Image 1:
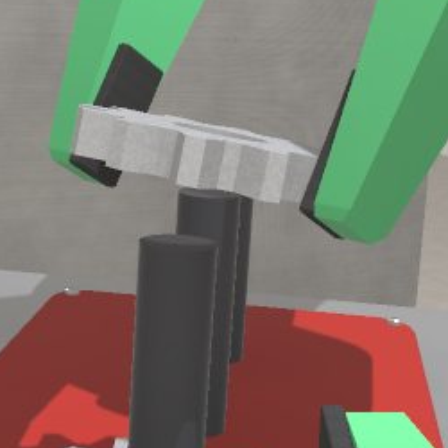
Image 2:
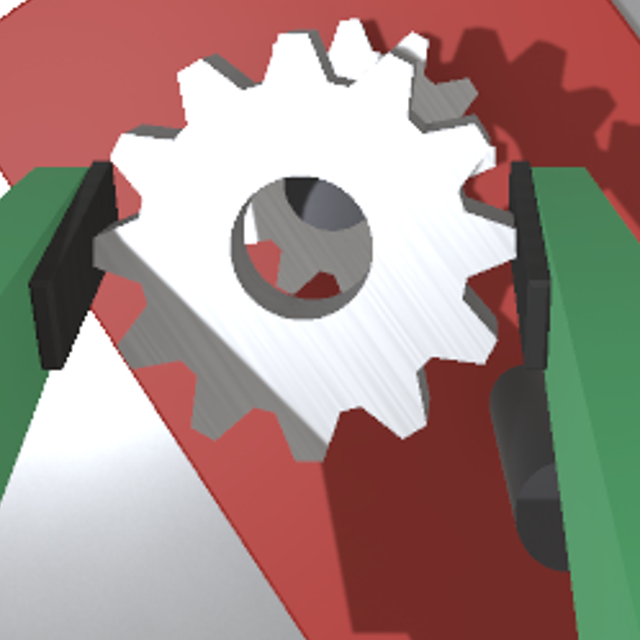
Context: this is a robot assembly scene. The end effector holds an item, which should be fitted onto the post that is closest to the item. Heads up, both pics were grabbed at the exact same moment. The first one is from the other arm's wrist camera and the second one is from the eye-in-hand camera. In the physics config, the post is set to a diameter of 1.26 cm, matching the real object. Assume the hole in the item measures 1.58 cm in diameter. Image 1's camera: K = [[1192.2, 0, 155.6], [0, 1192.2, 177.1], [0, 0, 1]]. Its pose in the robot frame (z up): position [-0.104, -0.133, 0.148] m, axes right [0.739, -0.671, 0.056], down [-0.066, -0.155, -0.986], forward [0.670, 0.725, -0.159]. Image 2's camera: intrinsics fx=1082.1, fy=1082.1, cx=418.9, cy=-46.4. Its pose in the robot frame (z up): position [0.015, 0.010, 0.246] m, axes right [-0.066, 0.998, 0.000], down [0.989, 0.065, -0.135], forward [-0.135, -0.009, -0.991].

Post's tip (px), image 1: [178, 242]
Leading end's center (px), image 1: [211, 176]
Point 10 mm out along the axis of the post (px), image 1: [182, 180]
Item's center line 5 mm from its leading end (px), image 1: [217, 145]
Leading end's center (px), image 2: [311, 231]
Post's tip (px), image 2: [333, 179]
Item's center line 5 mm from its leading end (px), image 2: [304, 242]
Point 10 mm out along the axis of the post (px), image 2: [326, 185]
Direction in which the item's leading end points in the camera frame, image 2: [0.06, 0.00, 1.00]
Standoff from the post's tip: 10.6 mm
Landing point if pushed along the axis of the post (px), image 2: [320, 221]
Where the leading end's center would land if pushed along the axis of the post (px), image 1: [207, 240]
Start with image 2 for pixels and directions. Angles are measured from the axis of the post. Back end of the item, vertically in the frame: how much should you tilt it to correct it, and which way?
8°, up
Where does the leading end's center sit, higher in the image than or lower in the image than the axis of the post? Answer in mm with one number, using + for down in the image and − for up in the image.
5.1
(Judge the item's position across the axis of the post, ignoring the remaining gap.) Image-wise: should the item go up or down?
Up
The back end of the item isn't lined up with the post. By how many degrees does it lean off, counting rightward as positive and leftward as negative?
-4°
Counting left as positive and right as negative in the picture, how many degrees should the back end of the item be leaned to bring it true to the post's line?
-4°
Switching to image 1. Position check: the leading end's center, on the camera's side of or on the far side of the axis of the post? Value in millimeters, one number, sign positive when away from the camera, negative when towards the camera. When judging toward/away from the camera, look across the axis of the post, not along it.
2.8
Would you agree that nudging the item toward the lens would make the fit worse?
No
